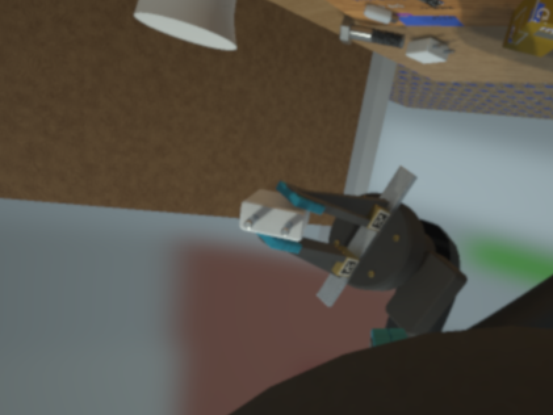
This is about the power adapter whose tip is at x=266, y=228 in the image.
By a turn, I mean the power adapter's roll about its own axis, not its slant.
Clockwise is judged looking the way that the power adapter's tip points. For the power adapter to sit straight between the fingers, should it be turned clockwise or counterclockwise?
Counterclockwise

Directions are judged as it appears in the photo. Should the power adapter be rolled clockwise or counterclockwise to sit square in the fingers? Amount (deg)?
20° clockwise
